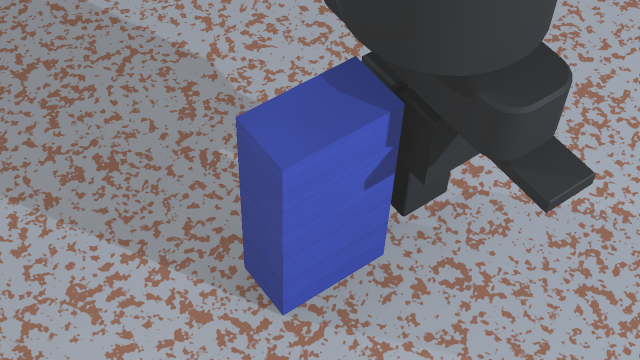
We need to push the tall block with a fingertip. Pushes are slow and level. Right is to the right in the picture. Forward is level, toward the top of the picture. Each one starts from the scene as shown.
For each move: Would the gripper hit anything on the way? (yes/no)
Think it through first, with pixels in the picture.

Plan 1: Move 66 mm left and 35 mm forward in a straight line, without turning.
Path of the gripper's tip: (411, 190) to (247, 119)
Height above the table: 9 mm to 9 mm
After 18 mm, the body of the gripper hits the tall block at (403, 109).
Answer: yes

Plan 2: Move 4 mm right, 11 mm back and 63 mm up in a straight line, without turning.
Path of the gripper's tip: (411, 190) to (444, 104)
Height above the table: 9 mm to 72 mm
Nothing is in the way.
Answer: no
